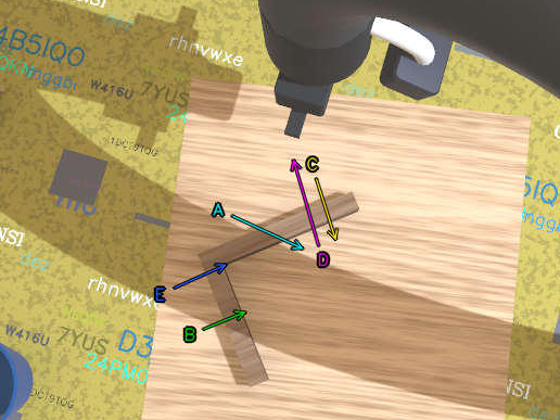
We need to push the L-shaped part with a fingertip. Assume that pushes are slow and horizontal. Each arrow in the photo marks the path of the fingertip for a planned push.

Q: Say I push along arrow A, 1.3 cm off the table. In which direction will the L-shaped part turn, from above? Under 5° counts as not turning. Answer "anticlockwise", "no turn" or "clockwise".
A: clockwise
